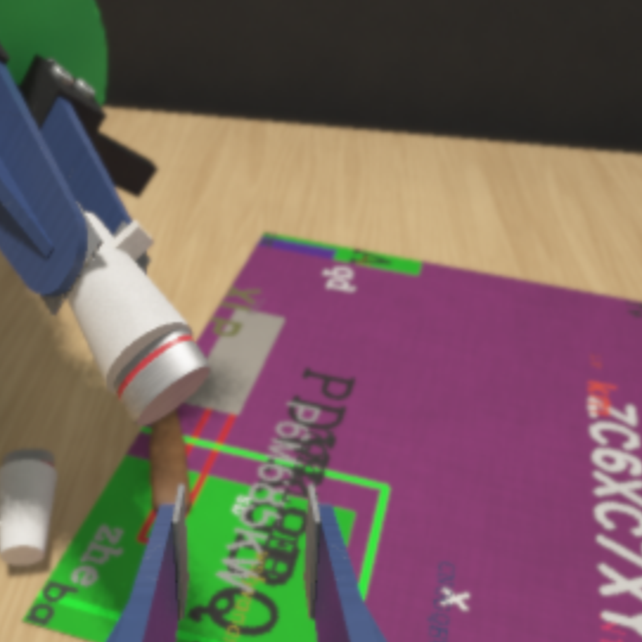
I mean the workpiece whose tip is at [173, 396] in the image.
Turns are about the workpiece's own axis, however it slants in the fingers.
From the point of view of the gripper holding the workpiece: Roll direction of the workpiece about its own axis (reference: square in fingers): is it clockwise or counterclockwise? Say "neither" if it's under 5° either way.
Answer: Counterclockwise
